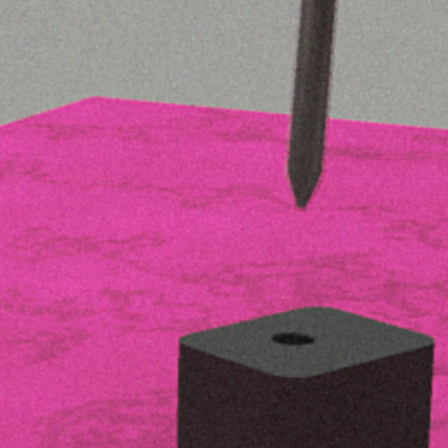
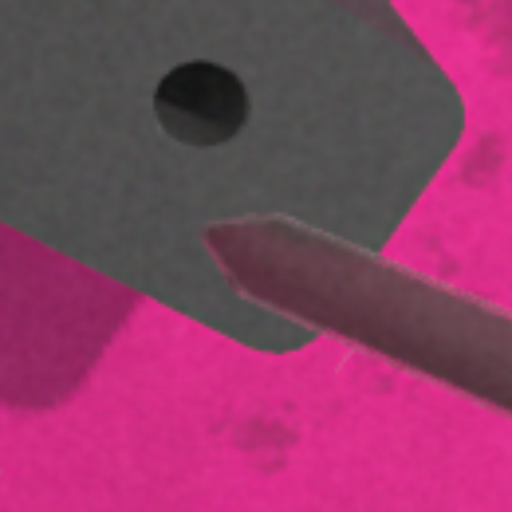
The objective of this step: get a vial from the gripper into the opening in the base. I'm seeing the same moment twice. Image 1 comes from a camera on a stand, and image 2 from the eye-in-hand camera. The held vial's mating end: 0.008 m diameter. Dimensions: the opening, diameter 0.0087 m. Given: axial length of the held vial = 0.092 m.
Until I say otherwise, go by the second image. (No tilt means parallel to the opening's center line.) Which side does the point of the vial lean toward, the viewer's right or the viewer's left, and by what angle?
The viewer's left, 28°
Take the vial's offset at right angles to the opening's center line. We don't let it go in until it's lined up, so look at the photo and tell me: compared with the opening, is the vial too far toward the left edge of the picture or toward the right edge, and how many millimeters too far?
Toward the left edge, 4.3 mm
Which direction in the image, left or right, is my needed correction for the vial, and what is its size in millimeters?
Right, 4.3 mm
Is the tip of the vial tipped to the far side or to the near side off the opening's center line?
Near side
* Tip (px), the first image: (301, 210)
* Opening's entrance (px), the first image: (293, 338)
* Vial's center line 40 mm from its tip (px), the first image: (316, 20)
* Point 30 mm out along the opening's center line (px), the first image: (298, 194)
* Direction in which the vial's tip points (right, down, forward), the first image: [-0.10, 0.97, -0.23]
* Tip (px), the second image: (209, 232)
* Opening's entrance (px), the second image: (201, 106)
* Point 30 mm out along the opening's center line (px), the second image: (261, 226)
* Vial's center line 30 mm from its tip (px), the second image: (451, 339)
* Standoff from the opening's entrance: 27.6 mm
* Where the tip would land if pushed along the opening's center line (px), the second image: (158, 120)
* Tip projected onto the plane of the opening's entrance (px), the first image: (296, 344)
